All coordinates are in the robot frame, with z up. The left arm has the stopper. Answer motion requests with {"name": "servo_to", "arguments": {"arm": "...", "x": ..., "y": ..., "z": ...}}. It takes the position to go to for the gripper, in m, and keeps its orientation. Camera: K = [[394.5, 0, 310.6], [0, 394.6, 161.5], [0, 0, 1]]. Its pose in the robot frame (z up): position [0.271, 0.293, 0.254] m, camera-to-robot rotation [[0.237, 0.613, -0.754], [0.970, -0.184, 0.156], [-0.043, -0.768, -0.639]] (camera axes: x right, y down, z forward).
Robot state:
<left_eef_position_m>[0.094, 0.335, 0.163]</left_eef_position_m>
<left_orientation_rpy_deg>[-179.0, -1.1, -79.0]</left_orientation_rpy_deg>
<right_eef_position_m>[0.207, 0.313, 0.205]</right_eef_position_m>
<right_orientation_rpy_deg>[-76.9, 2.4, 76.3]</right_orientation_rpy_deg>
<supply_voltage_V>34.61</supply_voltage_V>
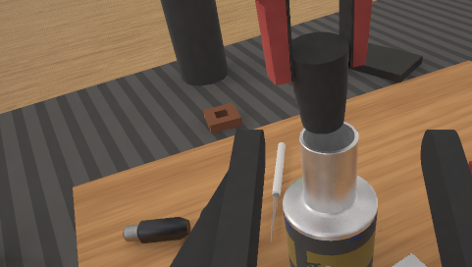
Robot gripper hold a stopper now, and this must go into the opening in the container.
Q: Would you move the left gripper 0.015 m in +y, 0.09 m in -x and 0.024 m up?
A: {"name": "servo_to", "arguments": {"arm": "left", "x": 0.004, "y": 0.350, "z": 0.187}}
